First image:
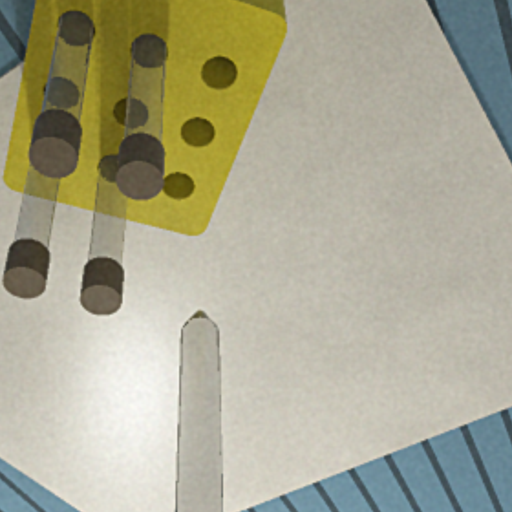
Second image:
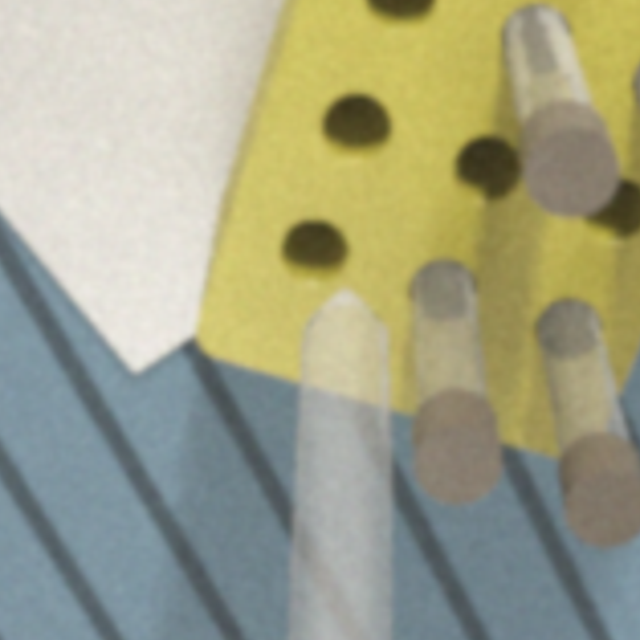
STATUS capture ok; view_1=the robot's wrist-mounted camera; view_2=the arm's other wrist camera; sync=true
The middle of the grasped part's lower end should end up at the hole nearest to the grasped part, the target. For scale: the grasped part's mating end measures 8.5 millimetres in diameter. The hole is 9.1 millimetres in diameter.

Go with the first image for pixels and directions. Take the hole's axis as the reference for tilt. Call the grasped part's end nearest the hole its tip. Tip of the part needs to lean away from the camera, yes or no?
No

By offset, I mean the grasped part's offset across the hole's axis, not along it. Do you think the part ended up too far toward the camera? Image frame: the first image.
No

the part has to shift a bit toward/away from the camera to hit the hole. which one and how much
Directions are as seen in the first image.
toward, 2.9 mm

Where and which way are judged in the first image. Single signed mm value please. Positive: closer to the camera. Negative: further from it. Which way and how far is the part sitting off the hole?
-2.9

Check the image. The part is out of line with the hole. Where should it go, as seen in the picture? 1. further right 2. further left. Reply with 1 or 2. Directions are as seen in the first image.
2

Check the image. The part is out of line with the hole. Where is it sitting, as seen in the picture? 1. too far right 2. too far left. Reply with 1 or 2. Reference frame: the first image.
1
